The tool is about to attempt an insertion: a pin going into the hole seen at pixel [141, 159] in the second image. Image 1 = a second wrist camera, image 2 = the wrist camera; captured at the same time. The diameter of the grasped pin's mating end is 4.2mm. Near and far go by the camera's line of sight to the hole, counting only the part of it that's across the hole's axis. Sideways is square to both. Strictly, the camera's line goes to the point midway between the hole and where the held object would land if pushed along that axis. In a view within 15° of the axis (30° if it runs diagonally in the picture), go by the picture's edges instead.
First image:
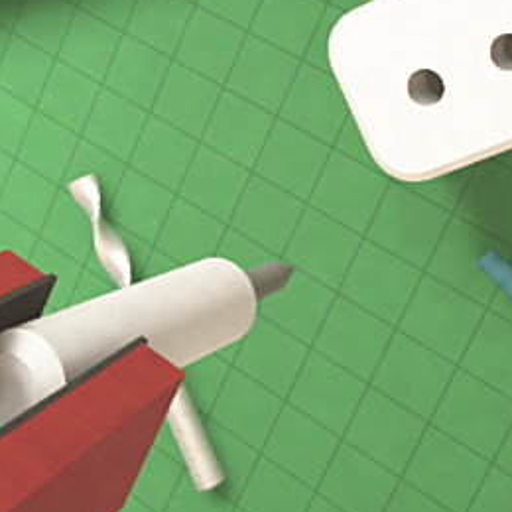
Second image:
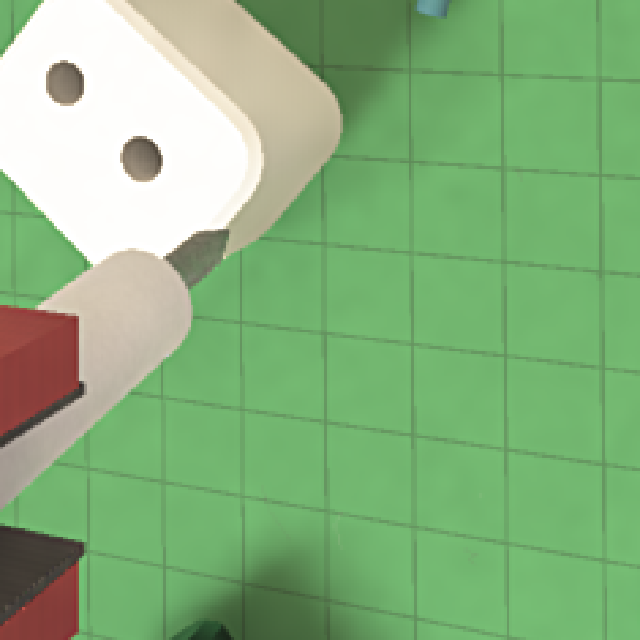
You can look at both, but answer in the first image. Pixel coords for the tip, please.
(292, 268)
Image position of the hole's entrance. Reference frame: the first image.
(425, 87)
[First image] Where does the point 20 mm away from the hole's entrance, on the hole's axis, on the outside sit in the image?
(396, 100)
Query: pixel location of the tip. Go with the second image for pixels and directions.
(227, 231)
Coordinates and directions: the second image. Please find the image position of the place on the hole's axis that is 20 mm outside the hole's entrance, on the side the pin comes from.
(74, 184)
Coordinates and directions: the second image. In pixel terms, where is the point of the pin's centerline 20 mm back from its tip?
(152, 293)
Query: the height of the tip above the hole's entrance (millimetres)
35 mm
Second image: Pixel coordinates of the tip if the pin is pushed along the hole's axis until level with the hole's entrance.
(328, 177)
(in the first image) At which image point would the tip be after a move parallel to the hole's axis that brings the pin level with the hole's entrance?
(359, 220)
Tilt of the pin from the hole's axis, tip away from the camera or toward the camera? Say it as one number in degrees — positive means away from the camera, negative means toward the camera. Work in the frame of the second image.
-3
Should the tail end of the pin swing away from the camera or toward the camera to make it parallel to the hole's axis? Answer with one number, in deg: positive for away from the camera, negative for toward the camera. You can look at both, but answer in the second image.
-3
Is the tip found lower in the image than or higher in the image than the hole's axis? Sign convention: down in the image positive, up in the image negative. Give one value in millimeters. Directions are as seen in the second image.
12
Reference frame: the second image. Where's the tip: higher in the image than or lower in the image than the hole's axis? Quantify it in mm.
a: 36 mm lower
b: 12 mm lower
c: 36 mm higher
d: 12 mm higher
b
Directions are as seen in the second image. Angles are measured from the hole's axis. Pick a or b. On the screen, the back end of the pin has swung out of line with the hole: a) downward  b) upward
a
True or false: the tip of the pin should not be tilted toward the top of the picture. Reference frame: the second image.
True
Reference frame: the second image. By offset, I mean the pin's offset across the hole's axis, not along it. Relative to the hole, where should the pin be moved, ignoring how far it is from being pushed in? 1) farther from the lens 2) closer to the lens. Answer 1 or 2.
1
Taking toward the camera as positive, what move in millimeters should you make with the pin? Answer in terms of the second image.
-24 mm
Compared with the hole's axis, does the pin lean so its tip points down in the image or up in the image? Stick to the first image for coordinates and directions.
Down
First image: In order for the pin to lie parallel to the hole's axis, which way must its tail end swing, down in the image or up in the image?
Down
